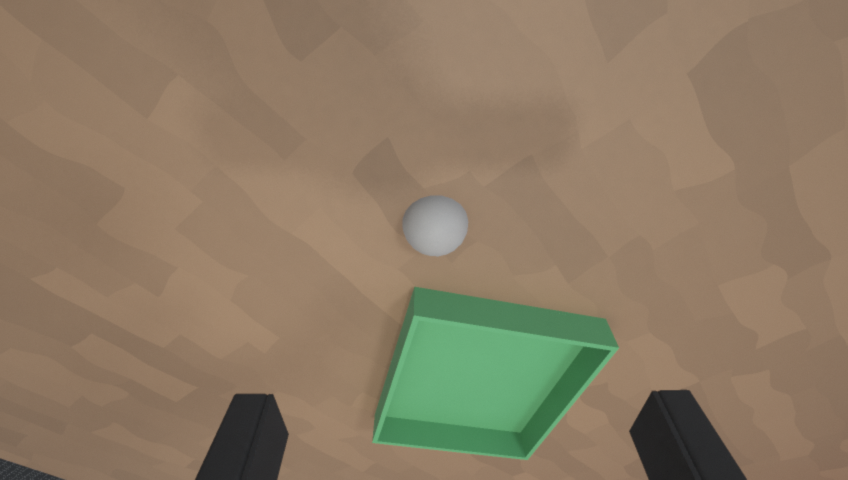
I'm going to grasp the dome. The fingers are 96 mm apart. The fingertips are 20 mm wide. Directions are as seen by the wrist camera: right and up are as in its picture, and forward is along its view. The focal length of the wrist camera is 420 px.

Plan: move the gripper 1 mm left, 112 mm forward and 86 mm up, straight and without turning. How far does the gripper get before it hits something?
All the way
